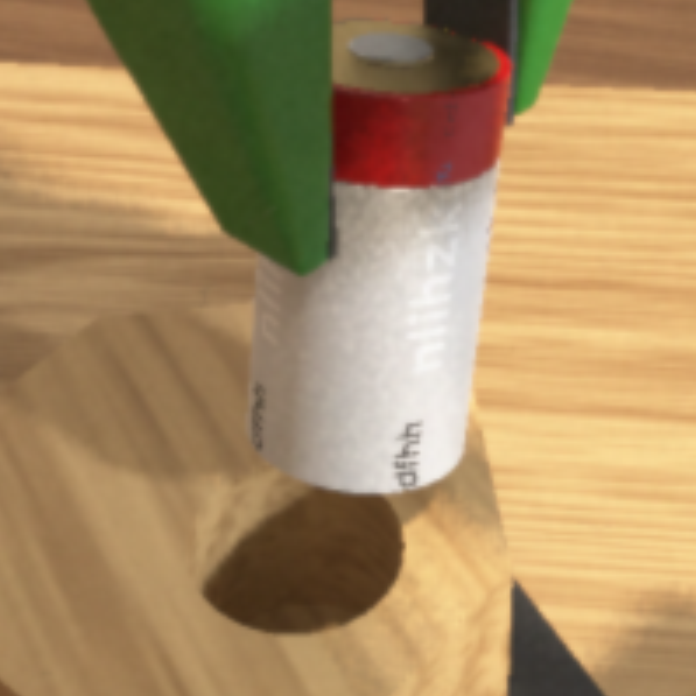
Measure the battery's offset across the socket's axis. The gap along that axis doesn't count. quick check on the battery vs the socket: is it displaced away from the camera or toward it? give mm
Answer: away from the camera, 10.7 mm
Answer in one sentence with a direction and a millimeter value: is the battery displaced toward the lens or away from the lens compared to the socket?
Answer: It is displaced 10.7 mm away from the lens.
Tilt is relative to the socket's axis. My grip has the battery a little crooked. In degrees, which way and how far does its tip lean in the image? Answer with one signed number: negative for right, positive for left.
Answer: 8°
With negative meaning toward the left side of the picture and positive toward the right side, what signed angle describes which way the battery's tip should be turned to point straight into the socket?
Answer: +8°
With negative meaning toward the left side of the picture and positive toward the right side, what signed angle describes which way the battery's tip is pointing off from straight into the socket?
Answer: -8°
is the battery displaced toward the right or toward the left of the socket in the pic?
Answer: toward the right
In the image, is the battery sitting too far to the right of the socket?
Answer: Yes
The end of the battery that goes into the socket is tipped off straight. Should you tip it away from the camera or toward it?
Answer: away
